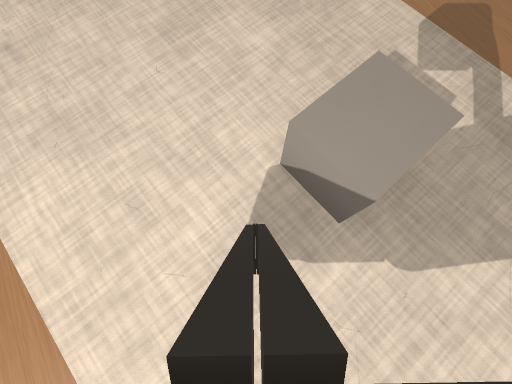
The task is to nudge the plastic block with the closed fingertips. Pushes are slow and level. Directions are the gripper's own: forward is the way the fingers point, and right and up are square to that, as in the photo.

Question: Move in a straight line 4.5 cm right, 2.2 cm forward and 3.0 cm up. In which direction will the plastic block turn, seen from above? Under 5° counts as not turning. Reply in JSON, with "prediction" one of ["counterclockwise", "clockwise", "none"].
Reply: {"prediction": "none"}

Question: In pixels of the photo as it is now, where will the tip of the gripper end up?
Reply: [320, 179]
